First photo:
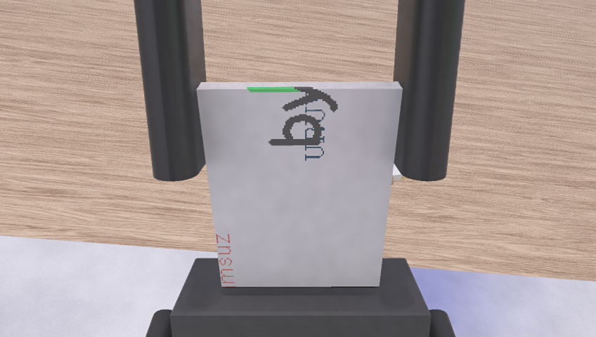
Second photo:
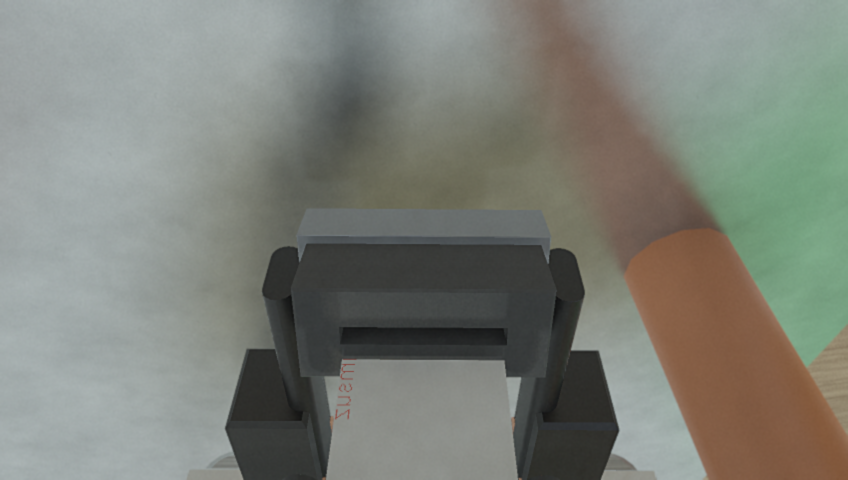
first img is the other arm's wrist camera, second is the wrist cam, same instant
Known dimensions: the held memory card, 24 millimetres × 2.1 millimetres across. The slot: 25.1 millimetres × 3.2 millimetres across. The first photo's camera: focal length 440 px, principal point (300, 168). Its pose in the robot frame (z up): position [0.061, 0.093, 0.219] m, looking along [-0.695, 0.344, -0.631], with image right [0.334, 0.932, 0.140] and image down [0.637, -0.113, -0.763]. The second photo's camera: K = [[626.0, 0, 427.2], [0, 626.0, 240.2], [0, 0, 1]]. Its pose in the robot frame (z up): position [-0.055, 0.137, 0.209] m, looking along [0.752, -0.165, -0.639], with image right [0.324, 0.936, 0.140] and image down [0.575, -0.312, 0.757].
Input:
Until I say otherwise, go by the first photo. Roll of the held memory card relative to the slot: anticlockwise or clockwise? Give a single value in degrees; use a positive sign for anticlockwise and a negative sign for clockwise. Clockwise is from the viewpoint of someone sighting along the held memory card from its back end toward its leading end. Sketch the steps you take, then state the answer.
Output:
Across its leading end, its midline runs from (222, 282) to (377, 282)
Matched to the slot, that would run from (222, 282) to (377, 282)
So it's rolled about 0°
So: 0
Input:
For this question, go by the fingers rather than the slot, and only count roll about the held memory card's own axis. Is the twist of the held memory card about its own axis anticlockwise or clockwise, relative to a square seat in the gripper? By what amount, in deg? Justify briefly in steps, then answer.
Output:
Across its leading end, its midline runs from (222, 282) to (377, 282)
Square in the fingers, that would run from (222, 282) to (377, 282)
So it's rolled about 0°
So: 0°
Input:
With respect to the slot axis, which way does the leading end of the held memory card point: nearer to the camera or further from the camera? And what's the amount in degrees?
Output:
12° further
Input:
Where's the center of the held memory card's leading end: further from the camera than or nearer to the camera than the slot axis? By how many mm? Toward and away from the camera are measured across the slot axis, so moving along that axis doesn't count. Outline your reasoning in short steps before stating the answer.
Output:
The first photo: leading end at (300, 282), slot at (300, 282)
The second photo: leading end at (423, 363), slot at (423, 336)
Let g be the gap along the axis, d the offset away from the first photo's camera, and s the offset to the right in the first photo
s ≈ 0.0 mm
In the first photo it looks -0.1 mm out along the axis: 0.84 g + 0.54 d = -0.1
In the second photo it looks 4.0 mm out along the axis: 0.6 g - 0.8 d = 4.0
Solving: g = 2.1 mm, d = -3.4 mm
So: 3.4 mm nearer
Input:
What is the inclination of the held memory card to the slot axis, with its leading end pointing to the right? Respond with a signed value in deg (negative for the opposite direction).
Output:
0
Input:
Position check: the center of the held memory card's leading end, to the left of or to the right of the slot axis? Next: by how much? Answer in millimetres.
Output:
0.0 mm
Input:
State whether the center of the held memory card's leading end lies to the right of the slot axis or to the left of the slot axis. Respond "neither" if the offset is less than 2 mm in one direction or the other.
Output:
neither
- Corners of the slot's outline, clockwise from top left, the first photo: (225, 276), (375, 276), (379, 287), (222, 287)
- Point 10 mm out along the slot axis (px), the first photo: (300, 226)
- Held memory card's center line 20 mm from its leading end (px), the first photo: (299, 171)
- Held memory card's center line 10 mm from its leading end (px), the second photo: (422, 421)
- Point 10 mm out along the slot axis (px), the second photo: (423, 381)
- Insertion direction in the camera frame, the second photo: [0.00, -0.47, 0.88]
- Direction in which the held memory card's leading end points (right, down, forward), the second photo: [0.00, -0.65, 0.76]
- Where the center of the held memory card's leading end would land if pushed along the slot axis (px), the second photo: (423, 354)
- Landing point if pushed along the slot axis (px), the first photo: (300, 294)
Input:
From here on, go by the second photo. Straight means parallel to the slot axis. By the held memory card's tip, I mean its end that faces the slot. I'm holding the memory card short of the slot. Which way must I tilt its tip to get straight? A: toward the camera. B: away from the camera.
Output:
B
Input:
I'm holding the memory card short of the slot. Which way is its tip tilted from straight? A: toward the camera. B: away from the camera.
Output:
A
